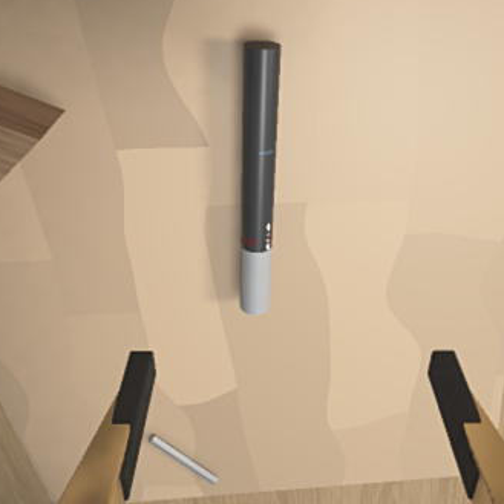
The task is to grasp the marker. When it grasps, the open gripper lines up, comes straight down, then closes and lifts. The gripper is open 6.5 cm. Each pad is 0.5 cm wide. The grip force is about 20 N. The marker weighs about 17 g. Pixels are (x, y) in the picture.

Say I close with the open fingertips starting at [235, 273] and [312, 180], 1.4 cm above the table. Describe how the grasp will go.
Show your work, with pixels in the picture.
Way in: clear.
The fingers overlap it by 0.2 cm from their tips.
They meet a corner or a slope.
That's too steep for friction to hold.
Answer: It slips out as the fingers close.
